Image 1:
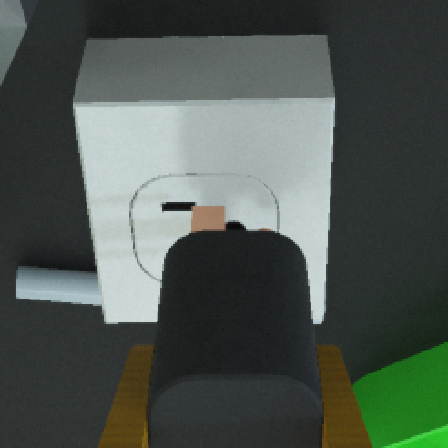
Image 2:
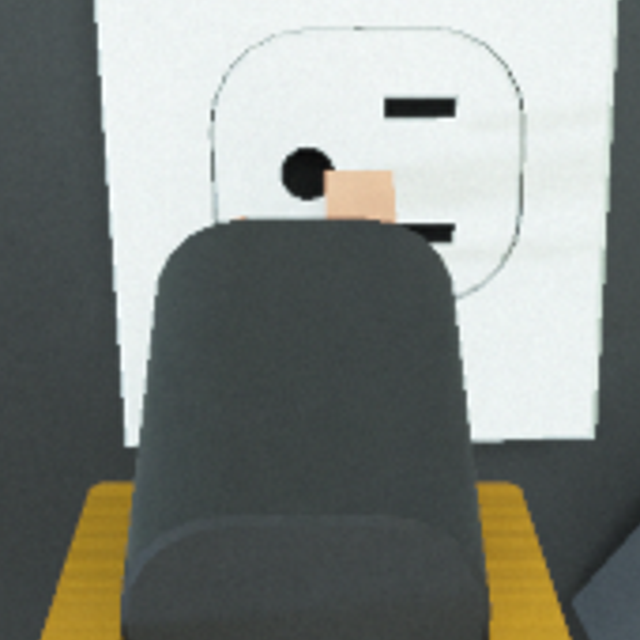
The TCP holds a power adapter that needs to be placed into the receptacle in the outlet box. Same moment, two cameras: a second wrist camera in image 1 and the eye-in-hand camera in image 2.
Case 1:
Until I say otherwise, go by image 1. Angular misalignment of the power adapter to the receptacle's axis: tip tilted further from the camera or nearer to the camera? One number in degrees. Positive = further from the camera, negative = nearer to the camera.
7
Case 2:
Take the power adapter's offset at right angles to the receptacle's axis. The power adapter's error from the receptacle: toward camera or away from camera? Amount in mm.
Toward camera, 4 mm.
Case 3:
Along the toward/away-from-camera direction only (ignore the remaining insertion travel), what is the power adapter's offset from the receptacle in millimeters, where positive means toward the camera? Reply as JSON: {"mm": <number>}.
{"mm": 4}
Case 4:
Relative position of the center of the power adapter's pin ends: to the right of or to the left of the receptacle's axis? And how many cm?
0.6 cm right
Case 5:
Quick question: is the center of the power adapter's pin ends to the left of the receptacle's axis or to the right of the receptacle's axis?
right
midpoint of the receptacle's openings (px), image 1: (205, 232)
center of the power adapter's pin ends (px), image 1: (234, 237)
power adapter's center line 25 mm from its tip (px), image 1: (234, 303)
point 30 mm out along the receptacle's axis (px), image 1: (202, 326)
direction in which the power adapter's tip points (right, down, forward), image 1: [0.00, -0.61, 0.79]
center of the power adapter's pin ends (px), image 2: (304, 236)
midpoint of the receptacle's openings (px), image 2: (367, 172)
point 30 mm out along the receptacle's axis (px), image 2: (376, 286)
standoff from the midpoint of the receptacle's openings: 0.7 cm
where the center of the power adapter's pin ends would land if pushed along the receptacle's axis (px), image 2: (304, 210)
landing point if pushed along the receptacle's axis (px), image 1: (234, 216)
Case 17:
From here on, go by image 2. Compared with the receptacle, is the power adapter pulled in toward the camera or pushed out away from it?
Pushed out
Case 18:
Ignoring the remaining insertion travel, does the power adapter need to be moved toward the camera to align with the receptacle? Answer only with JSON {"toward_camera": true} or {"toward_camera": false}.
{"toward_camera": true}
